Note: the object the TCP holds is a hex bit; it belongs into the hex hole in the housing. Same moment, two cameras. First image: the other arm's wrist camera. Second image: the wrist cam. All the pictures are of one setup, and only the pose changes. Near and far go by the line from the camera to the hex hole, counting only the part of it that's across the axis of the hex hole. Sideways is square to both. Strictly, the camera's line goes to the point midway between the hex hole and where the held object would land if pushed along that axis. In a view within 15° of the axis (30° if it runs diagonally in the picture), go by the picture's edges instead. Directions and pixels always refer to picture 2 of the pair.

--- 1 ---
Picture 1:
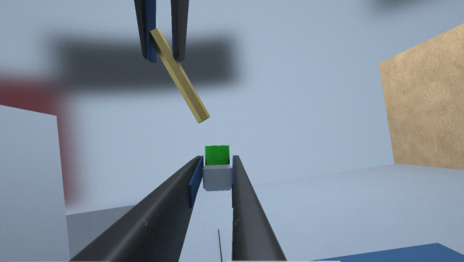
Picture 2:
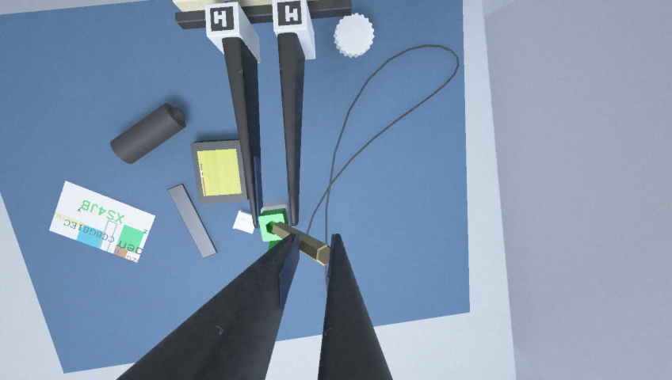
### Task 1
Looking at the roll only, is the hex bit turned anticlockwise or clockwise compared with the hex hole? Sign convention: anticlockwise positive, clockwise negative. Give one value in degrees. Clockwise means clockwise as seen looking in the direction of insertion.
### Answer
-20
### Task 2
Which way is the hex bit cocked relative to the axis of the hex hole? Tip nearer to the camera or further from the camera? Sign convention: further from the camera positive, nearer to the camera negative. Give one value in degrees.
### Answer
21
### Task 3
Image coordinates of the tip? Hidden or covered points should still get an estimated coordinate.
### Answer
(278, 228)
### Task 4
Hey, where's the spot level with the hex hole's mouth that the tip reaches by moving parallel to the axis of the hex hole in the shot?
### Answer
(283, 219)
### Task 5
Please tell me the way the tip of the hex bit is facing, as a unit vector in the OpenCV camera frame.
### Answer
[-0.45, -0.08, 0.89]
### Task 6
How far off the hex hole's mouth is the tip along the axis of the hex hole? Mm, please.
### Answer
14.0 mm

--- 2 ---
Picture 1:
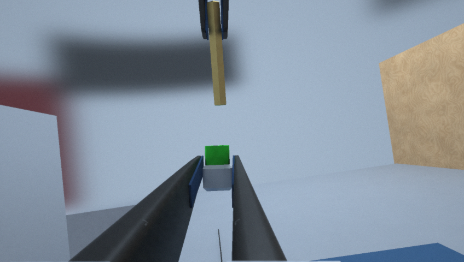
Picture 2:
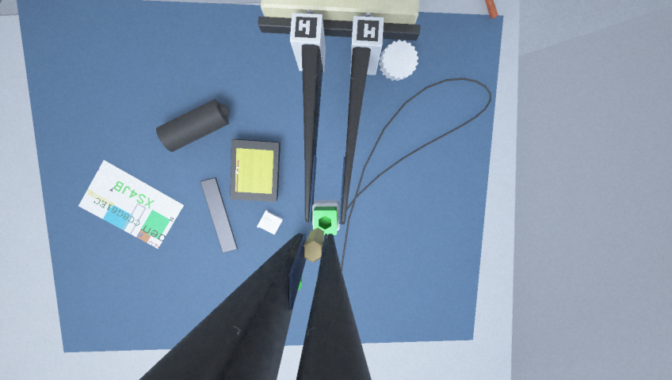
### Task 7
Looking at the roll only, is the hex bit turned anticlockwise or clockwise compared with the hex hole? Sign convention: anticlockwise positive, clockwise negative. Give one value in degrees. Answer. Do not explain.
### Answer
-1
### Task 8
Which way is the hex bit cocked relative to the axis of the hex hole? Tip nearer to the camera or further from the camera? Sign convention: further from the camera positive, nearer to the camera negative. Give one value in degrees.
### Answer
12
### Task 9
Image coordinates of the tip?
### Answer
(317, 234)
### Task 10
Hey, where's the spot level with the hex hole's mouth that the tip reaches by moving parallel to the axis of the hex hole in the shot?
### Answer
(320, 222)
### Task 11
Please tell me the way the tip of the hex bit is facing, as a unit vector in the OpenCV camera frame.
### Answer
[-0.02, 0.02, 1.00]
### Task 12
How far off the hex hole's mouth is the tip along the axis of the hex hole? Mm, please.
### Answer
22.8 mm

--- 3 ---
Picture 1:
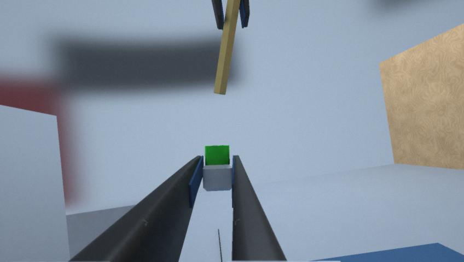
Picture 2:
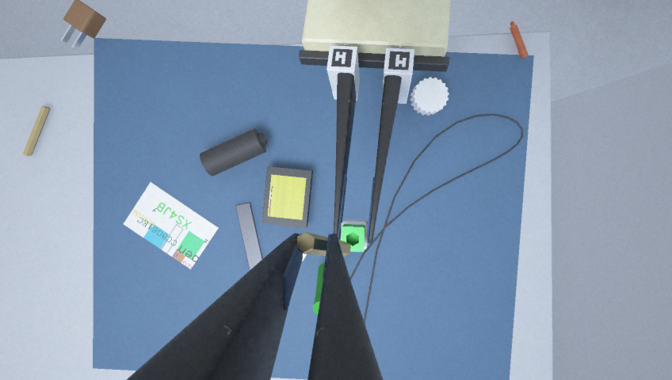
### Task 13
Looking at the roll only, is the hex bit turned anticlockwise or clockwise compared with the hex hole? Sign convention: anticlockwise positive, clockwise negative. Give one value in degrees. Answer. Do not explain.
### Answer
-2
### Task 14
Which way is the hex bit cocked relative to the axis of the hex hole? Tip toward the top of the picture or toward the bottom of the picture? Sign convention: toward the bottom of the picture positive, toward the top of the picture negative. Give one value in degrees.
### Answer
14
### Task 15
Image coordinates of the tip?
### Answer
(344, 249)
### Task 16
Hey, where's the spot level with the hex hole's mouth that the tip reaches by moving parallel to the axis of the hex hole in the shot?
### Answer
(348, 238)
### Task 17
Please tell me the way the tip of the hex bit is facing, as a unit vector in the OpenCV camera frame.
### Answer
[0.28, 0.20, 0.94]
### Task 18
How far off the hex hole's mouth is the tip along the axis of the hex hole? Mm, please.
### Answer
29.2 mm
